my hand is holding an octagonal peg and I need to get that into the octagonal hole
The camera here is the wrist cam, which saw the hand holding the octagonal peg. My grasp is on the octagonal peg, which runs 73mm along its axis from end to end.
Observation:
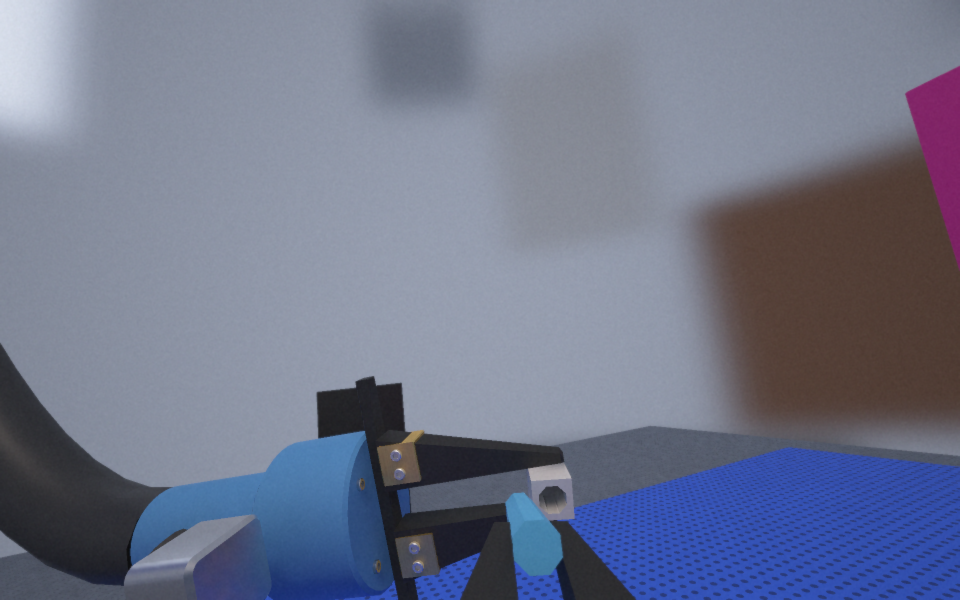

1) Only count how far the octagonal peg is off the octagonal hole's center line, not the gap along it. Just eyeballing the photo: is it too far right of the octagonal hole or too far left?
It's too far left.
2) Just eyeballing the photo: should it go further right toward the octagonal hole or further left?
It should go further right.
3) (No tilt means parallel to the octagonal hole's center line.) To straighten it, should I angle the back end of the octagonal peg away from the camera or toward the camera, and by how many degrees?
Away from the camera, 20 degrees
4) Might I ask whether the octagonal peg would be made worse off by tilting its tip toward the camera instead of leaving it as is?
No
